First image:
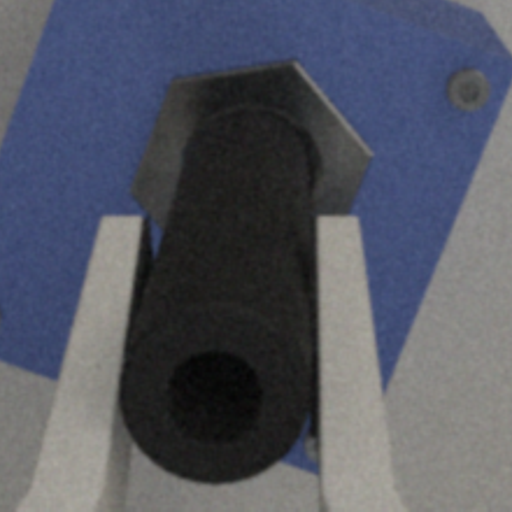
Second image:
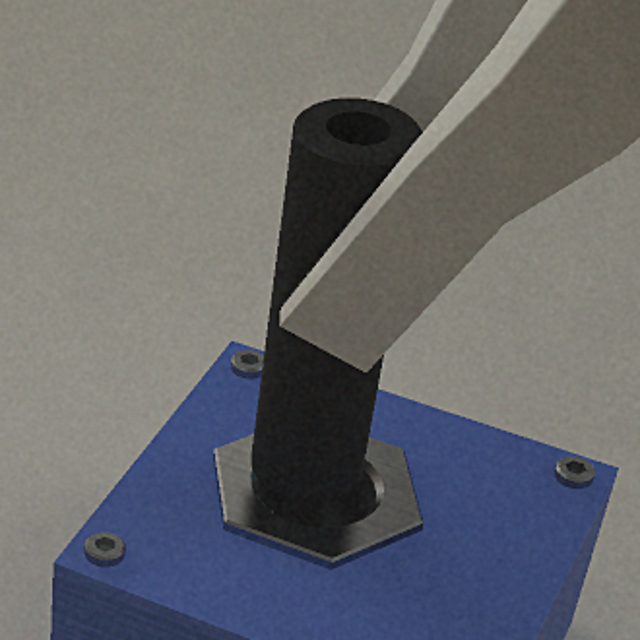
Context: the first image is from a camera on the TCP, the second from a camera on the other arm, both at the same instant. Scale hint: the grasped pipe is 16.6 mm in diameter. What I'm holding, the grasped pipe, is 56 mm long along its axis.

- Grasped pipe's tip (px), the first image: (245, 170)
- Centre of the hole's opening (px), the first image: (250, 175)
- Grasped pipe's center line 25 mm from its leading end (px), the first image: (234, 248)
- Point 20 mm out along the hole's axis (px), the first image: (243, 233)
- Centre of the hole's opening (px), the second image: (317, 483)
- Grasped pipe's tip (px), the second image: (306, 464)
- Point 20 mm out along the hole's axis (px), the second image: (334, 377)
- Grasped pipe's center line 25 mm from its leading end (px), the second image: (327, 327)
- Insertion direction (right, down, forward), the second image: [-0.02, 0.74, 0.67]
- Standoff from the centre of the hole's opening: 3.9 mm
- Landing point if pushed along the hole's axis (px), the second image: (303, 484)
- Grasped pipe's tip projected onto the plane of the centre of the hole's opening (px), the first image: (246, 160)
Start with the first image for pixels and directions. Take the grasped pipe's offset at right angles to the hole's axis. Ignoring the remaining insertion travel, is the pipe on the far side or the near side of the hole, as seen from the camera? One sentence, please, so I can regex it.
It is on the near side.
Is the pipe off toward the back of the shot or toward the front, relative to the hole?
Toward the front
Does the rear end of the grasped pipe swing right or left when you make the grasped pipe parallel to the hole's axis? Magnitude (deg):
0°
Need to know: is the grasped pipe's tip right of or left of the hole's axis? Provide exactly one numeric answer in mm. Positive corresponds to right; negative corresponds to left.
-0.8
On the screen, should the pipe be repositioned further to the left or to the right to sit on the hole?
It should be repositioned further to the right.
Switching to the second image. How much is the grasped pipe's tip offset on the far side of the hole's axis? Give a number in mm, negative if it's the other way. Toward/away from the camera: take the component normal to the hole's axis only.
-0.7
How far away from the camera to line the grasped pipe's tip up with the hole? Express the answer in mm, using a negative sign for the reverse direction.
0.7
